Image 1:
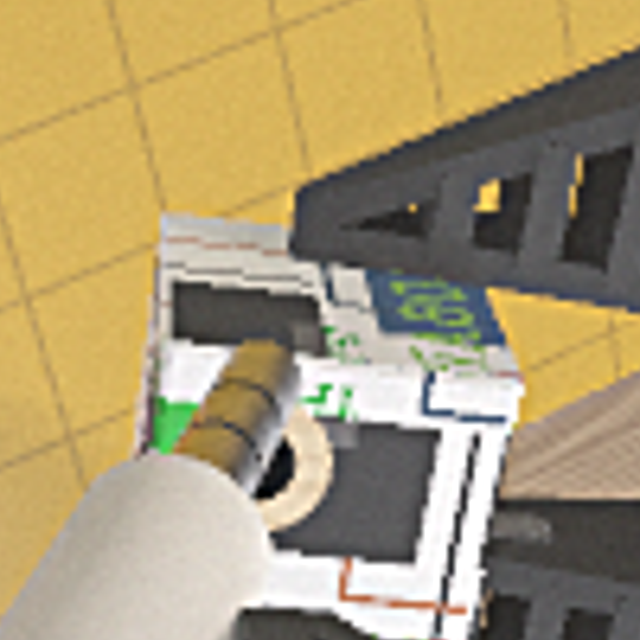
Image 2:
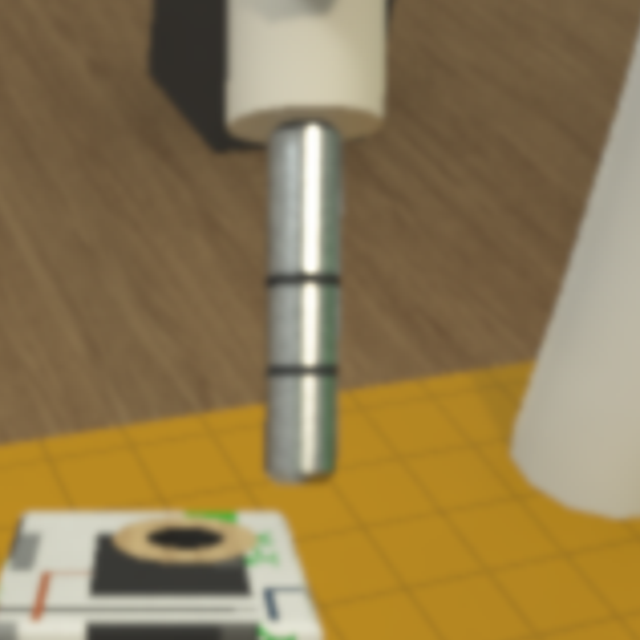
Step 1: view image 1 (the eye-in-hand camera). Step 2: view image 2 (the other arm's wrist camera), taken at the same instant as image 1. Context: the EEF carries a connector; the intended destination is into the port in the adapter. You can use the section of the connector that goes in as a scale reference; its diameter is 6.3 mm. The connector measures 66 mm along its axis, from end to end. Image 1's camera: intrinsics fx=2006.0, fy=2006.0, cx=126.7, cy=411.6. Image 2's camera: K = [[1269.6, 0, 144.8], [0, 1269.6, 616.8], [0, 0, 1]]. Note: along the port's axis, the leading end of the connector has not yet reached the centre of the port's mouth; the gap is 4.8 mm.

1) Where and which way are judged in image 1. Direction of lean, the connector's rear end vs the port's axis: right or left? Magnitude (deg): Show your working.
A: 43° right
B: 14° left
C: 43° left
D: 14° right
Tip at (264, 375)
30 mm back along its center line: (171, 547)
If it were straight, that would be at (289, 565)
The difference has a component of 115.5 px left
At about 15.74 px/mm, that's 115.5 / 15.74 = 7.3 mm
Its rear end leans asin(7.3 / 30) = 14° that way, so its tip points right
Answer: B

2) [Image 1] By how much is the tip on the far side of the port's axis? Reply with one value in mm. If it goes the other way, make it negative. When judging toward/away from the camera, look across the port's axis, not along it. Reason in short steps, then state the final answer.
Image 1: tip at (264, 375), port at (253, 463)
Image 2: tip at (300, 483), port at (185, 538)
Let g be the gap along the axis, d the offset away from image 1's camera, and s the offset to the right in image 1
s ≈ 1.7 mm
In image 1 it looks -6.7 mm out along the axis: 0.44 g + 0.9 d - 0.01 s = -6.7
In image 2 it looks 4.9 mm out along the axis: 0.95 g - 0.08 d - 0.3 s = 4.9
Solving: g = 4.9 mm, d = -9.8 mm
Answer: -9.8
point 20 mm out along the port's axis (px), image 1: (266, 586)
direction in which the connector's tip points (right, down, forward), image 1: [0.26, -0.38, 0.89]
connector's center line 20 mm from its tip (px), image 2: (303, 247)
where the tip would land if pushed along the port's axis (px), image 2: (297, 535)
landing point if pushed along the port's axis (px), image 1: (261, 350)

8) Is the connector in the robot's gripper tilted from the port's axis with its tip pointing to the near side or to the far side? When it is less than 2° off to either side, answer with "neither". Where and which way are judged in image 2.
near side

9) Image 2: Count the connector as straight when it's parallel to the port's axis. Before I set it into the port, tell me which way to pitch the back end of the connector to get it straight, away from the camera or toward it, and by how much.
Toward the camera by 15°
